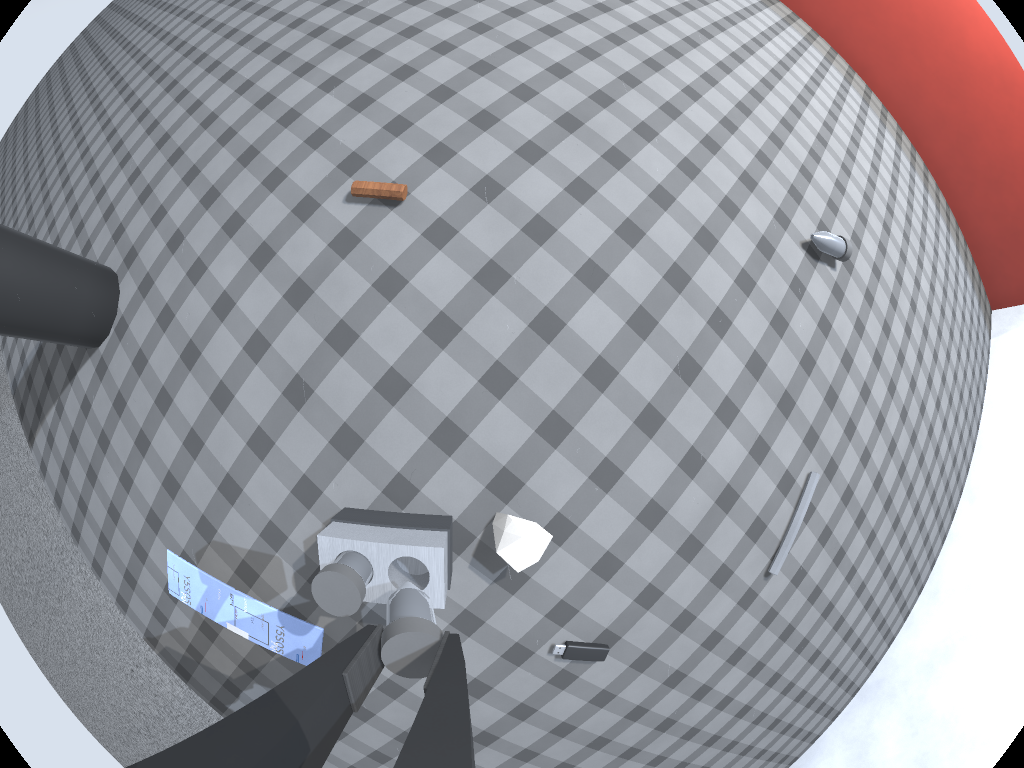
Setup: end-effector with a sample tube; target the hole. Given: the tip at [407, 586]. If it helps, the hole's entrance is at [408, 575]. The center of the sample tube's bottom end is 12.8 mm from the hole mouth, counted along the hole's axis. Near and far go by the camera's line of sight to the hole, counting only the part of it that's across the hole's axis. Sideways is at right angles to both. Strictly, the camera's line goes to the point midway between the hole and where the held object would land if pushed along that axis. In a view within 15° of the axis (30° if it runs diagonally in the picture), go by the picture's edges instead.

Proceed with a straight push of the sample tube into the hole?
No. Swing the sample tube's back end 12° to the left, pivoting on its tip. Shift the sample tube 1.4 mm to the left and 1.5 mm further from the camera. Then slide it straight in.

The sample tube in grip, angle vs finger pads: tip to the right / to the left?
left
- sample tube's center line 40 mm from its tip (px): [413, 642]
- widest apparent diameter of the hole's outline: 43 px
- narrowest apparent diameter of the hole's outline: 36 px
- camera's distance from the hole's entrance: 18.8 cm
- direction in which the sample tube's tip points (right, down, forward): [-0.28, -0.03, 0.96]
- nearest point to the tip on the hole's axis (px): [404, 587]
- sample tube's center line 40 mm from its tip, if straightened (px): [390, 636]
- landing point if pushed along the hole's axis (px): [412, 573]
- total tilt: 12°
